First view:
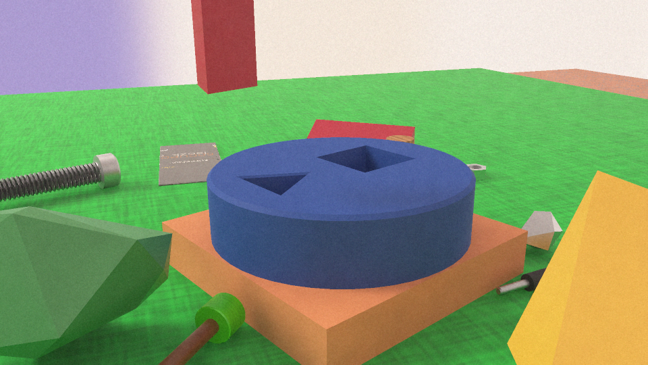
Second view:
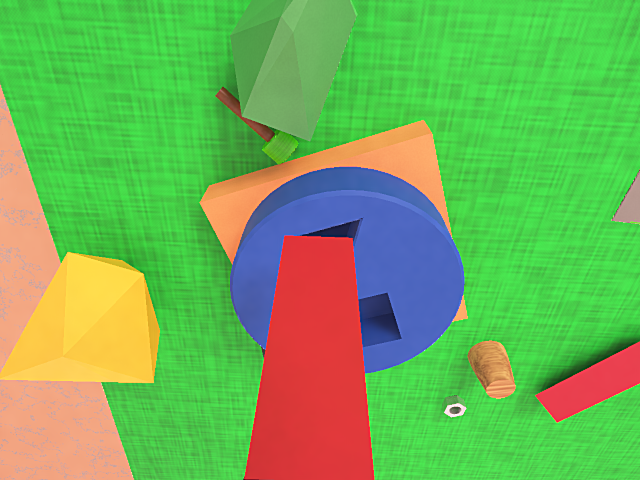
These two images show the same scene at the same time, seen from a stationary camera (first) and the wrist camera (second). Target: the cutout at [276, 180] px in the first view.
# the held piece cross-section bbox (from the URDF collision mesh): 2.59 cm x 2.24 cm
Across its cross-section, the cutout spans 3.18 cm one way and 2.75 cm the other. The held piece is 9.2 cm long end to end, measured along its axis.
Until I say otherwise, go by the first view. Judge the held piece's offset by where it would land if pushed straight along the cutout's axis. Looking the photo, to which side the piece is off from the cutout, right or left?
Left
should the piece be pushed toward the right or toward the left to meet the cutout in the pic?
toward the right
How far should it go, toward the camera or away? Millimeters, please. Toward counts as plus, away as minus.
-13.3 mm
